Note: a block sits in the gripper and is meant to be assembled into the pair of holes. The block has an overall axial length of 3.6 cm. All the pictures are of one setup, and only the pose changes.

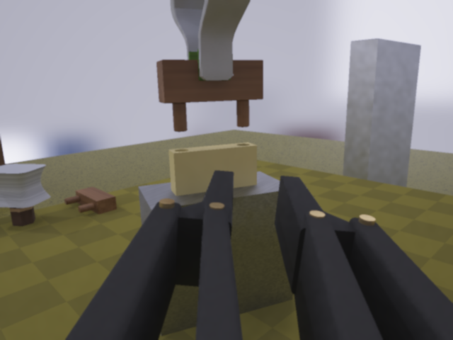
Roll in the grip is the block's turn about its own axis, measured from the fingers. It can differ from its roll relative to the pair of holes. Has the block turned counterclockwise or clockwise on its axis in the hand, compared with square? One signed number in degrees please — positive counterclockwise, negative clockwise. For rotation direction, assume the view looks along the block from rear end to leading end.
0.0
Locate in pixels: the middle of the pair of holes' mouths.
[213, 147]
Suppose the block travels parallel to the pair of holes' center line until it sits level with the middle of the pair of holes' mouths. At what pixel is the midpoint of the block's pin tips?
[213, 147]
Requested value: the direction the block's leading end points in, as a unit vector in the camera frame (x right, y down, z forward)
[0.02, 0.97, 0.24]

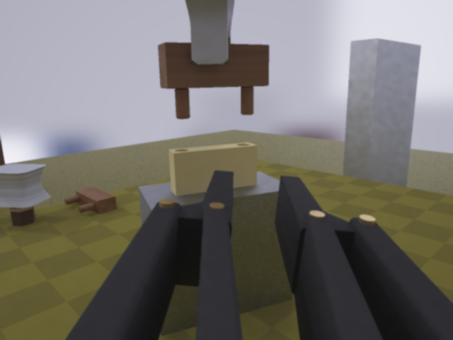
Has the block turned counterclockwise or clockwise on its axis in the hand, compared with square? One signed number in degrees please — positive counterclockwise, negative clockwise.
26.9
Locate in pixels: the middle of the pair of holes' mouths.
[213, 147]
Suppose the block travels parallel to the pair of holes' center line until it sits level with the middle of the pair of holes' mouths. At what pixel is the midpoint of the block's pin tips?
[217, 149]
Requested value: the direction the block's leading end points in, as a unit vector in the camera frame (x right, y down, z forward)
[0.01, 0.97, 0.26]

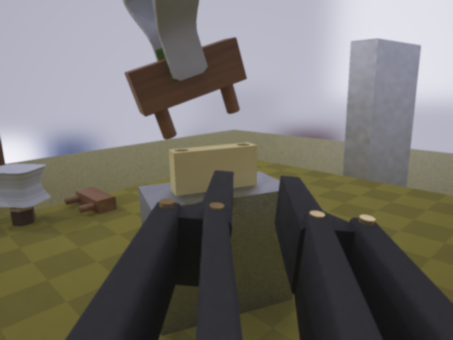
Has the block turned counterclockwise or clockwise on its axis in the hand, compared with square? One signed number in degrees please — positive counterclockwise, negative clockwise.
0.0
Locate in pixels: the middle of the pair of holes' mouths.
[213, 147]
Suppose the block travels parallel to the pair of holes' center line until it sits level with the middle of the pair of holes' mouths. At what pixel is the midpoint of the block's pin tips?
[204, 151]
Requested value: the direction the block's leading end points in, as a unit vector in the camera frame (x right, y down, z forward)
[0.28, 0.88, 0.38]

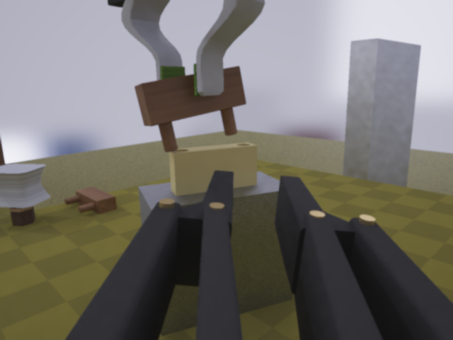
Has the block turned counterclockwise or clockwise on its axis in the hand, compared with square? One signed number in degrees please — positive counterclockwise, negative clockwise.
-23.3
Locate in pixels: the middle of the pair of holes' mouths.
[213, 147]
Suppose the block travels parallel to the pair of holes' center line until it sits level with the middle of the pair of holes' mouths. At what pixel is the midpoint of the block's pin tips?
[202, 148]
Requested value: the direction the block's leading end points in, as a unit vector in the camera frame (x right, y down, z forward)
[0.19, 0.95, 0.23]

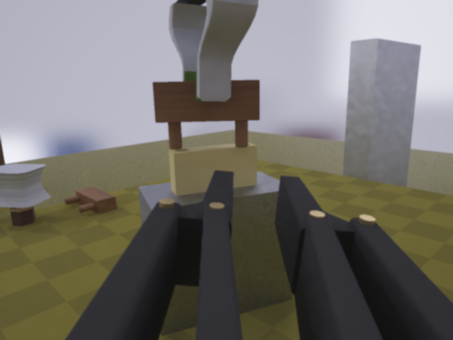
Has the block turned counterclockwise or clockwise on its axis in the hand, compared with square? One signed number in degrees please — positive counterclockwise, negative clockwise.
-20.1
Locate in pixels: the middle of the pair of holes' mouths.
[213, 147]
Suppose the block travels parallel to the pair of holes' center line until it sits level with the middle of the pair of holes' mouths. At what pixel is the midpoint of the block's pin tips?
[208, 147]
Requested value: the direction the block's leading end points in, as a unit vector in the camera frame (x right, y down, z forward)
[0.02, 0.97, 0.24]

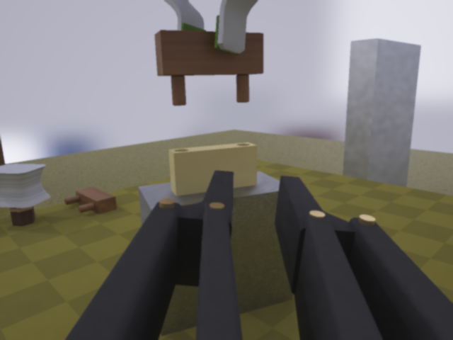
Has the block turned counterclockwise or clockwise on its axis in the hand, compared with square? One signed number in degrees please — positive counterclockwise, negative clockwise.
-26.0
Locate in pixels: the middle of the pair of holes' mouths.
[213, 147]
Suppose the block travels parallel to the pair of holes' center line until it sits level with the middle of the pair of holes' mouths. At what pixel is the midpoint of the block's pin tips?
[213, 147]
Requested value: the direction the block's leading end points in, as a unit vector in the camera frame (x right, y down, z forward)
[0.03, 0.97, 0.24]

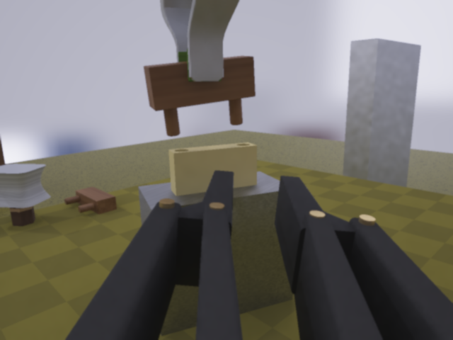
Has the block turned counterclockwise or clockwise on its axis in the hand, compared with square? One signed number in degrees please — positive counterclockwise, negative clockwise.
-0.3
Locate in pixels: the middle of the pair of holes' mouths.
[213, 147]
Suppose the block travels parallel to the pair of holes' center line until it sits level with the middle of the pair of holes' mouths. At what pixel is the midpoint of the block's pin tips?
[206, 148]
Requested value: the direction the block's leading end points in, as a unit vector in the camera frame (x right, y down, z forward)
[0.07, 0.93, 0.36]
